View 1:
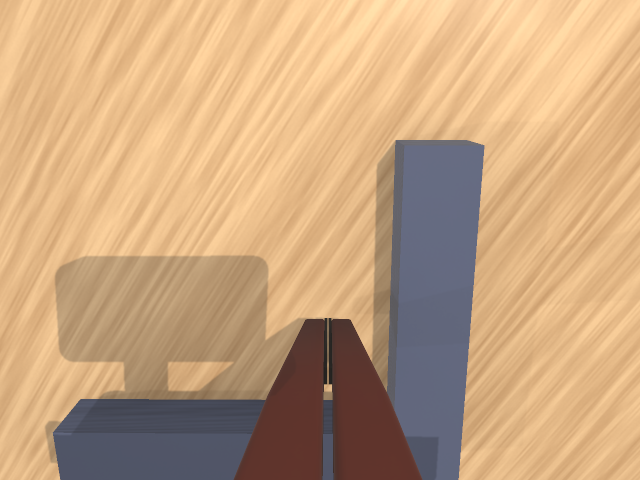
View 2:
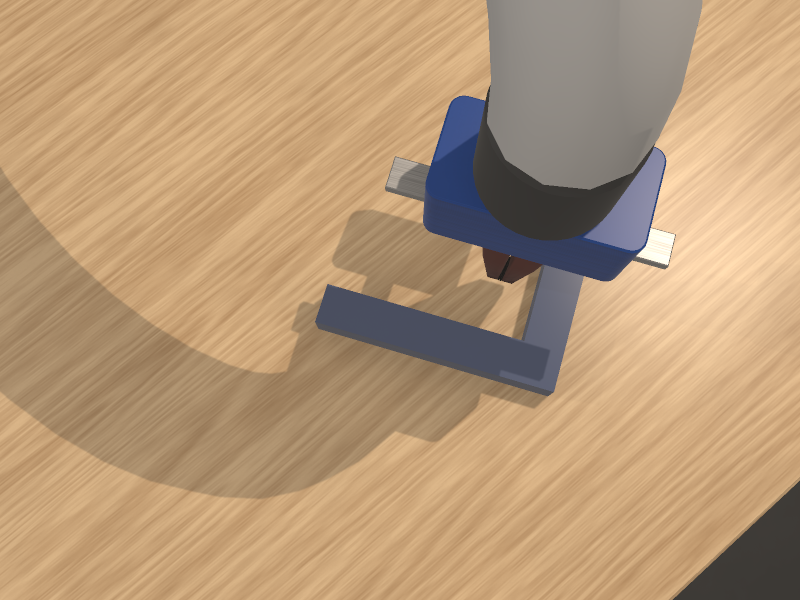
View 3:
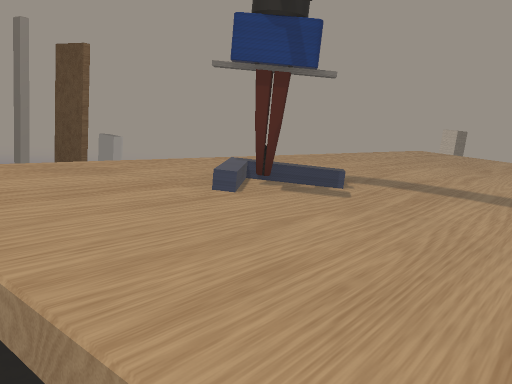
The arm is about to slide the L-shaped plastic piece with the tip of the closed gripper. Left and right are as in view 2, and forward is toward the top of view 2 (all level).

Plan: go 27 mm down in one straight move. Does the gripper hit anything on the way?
Yes.
